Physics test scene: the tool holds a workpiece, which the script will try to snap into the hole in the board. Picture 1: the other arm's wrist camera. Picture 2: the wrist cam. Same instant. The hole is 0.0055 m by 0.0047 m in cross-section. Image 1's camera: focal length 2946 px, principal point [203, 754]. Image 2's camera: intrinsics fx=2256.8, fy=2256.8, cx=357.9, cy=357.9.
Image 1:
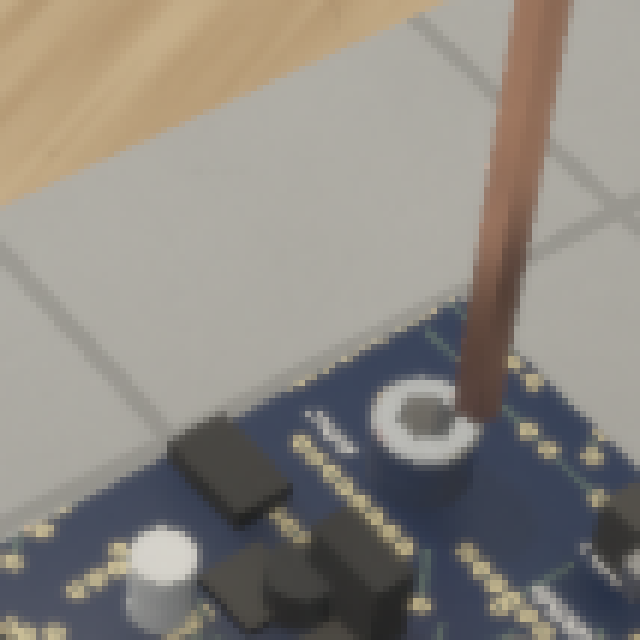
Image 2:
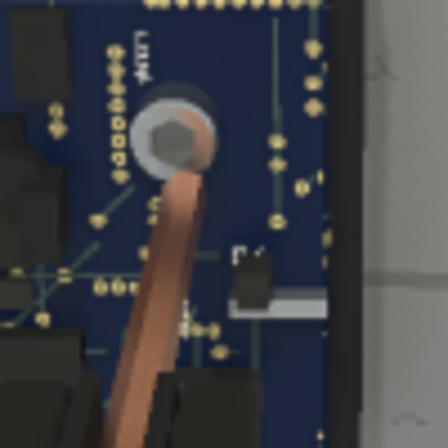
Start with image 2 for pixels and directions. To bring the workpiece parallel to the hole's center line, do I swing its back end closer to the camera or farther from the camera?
Farther
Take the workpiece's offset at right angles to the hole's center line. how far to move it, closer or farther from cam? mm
closer, 3.4 mm
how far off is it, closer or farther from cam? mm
farther, 3.4 mm
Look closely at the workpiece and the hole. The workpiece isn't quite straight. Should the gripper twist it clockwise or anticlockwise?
clockwise
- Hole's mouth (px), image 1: [426, 416]
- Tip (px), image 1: [476, 406]
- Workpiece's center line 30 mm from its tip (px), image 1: [523, 122]
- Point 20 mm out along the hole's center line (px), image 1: [458, 243]
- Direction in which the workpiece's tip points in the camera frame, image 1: [-0.04, 0.60, 0.80]
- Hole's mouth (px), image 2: [172, 142]
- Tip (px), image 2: [185, 189]
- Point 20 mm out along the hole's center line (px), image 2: [157, 209]
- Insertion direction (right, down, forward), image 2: [0.00, -0.41, 0.91]
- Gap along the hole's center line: 3.8 mm
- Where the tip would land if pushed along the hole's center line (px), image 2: [188, 177]
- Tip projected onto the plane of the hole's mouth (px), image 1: [470, 438]
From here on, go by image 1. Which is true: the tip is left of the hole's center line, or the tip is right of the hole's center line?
Right
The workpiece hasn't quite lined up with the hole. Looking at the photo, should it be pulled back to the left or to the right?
It should be pulled back to the left.
